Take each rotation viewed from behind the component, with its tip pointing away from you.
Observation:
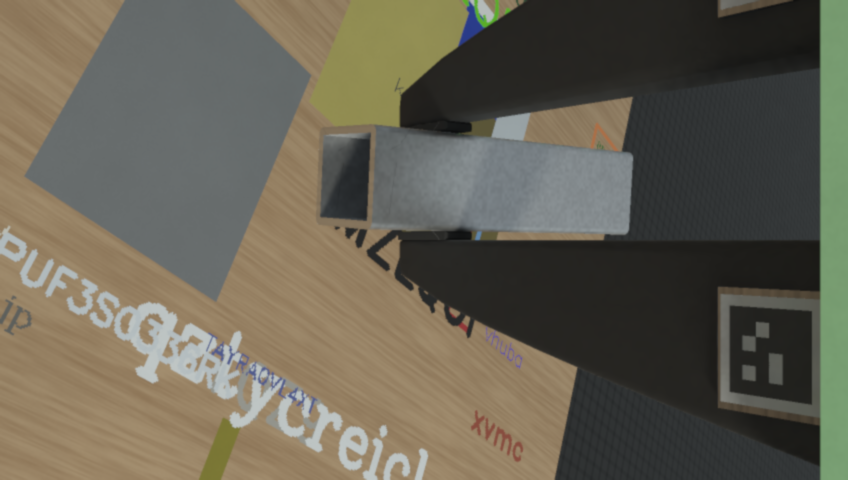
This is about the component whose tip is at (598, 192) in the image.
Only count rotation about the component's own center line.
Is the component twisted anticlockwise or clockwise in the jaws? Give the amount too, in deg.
4 degrees clockwise
